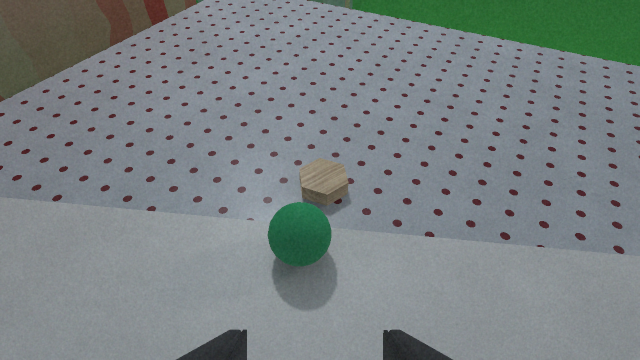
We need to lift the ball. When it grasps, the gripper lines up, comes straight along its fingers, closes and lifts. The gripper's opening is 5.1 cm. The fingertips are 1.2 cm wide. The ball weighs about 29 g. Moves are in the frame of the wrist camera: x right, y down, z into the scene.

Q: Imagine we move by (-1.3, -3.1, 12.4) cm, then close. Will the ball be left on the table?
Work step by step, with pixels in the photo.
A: Open fingertips: (263, 224) and (335, 224)
Their height above the table: 3.1 cm
Way in: clear.
The fingers overlap it by 1.8 cm from their tips.
Width at the pads: 4.3 cm
Once gripped, the pads press on it about 15° from head-on.
Weight: about 29 g
Center of mass: (299, 233)
The pads can hold that.
Answer: No

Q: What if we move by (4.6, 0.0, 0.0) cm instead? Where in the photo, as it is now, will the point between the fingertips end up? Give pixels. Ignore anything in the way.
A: (436, 345)

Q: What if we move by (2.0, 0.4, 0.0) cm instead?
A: (368, 355)
